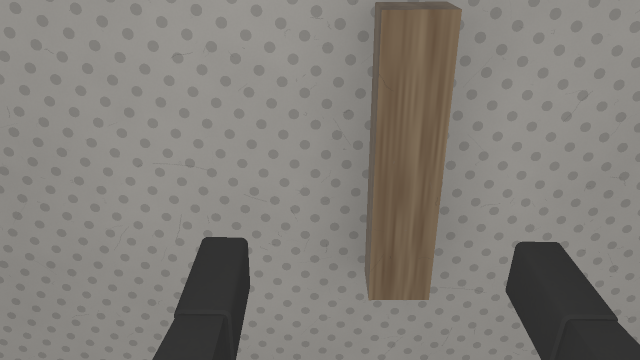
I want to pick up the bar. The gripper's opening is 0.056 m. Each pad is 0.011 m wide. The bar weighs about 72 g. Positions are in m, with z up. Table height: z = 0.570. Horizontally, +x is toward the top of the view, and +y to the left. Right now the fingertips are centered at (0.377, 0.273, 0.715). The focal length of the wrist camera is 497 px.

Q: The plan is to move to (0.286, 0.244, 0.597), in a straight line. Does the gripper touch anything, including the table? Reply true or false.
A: false

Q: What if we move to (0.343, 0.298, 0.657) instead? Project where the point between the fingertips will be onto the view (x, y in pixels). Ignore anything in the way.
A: (284, 245)

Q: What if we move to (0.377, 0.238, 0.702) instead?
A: (519, 231)
